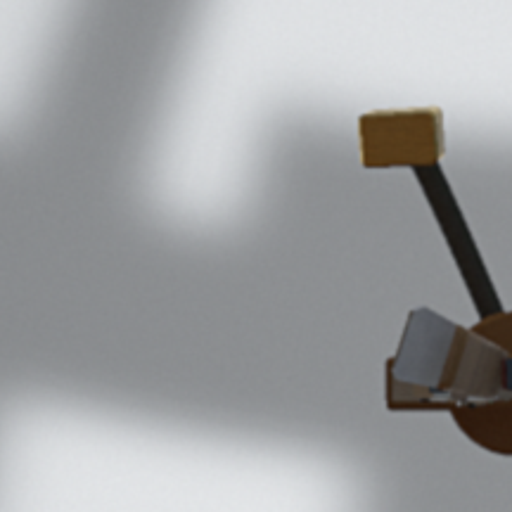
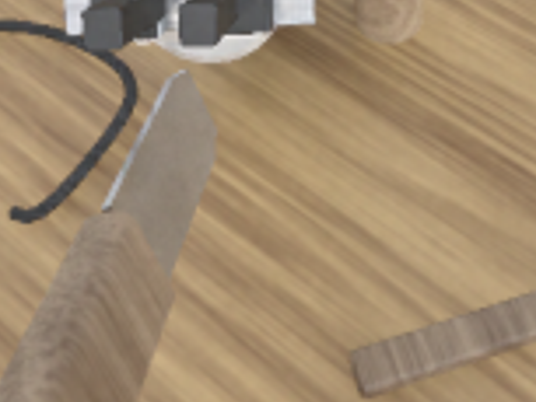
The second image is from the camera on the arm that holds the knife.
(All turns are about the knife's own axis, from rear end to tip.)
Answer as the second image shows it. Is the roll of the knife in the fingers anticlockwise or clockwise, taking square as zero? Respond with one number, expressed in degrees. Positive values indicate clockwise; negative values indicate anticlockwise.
-18.9

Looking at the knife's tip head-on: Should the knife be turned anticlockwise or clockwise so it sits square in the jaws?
Anticlockwise

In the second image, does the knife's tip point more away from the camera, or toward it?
Away
